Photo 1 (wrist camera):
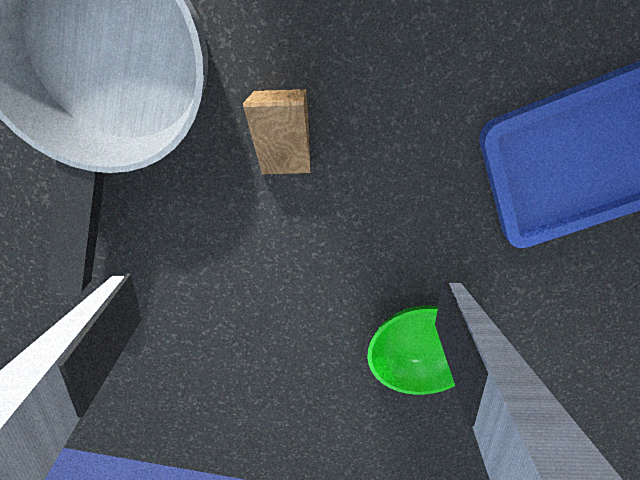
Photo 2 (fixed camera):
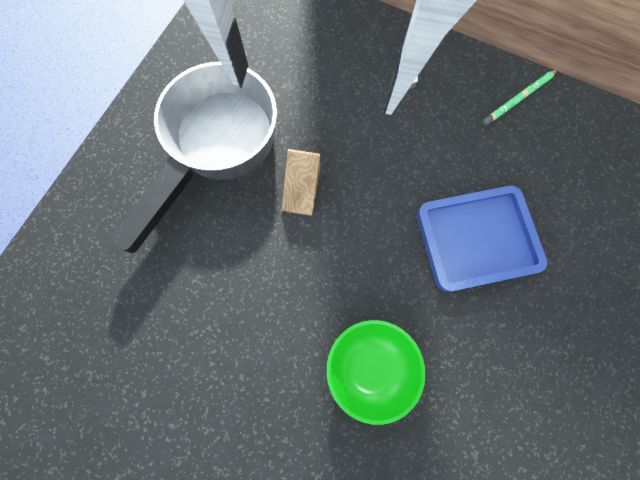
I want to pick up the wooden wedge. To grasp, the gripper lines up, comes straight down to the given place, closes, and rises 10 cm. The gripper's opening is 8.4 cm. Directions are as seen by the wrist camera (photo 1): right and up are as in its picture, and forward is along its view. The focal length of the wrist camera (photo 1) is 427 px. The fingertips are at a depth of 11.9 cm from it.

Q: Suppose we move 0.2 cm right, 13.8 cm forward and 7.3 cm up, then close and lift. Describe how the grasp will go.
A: It's held firmly, and lifts cleanly.
